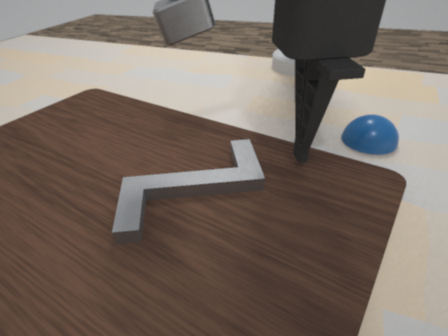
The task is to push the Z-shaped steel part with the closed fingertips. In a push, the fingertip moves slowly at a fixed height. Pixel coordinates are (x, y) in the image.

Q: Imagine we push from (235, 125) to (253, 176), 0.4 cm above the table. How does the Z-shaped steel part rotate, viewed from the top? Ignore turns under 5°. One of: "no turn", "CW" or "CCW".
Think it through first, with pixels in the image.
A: In the image, it goes mostly down.
The center of mass is at (193, 183).
The push's line passes right of the center of mass.
Pushing down, right of the center of mass, turns it clockwise.
Answer: CW
